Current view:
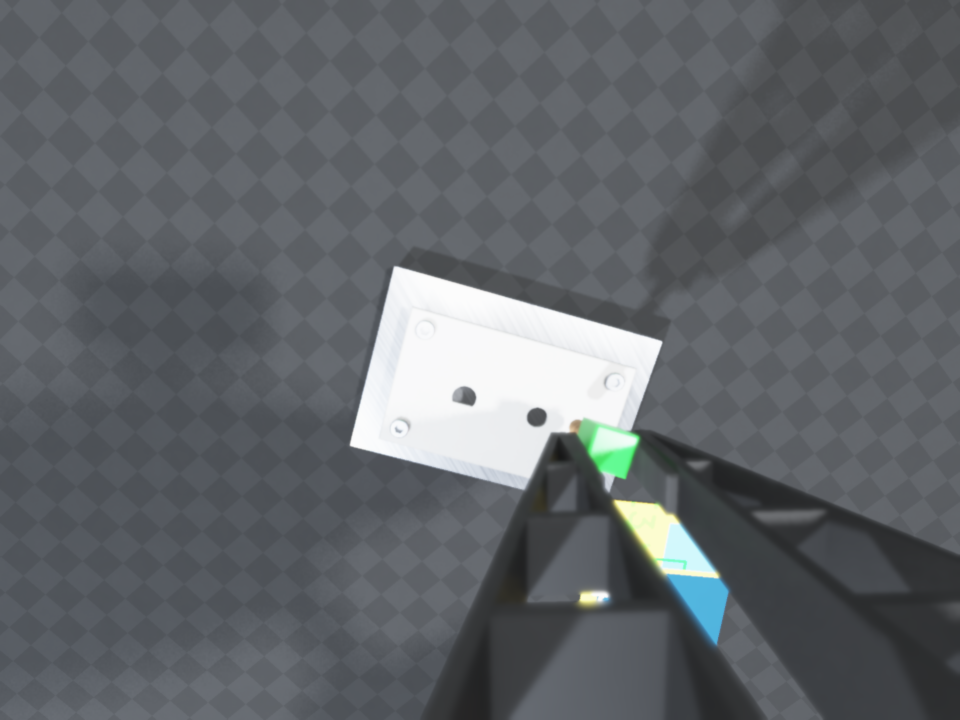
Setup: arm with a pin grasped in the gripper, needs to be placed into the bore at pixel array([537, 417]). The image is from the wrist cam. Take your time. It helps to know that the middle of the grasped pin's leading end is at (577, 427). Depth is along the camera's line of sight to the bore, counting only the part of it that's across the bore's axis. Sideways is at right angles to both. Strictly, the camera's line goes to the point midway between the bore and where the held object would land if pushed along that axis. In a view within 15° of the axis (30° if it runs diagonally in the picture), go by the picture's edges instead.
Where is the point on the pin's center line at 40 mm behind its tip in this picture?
(610, 450)
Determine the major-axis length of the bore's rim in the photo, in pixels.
21 px
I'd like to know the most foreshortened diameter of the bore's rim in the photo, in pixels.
20 px
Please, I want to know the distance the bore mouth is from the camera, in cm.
18.0 cm
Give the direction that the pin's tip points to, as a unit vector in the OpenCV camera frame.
[-0.01, -0.03, 1.00]
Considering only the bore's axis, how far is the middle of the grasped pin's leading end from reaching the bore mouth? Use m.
0.0121 m
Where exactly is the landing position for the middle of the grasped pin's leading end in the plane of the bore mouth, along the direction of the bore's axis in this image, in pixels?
(570, 415)
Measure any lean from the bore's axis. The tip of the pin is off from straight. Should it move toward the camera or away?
toward
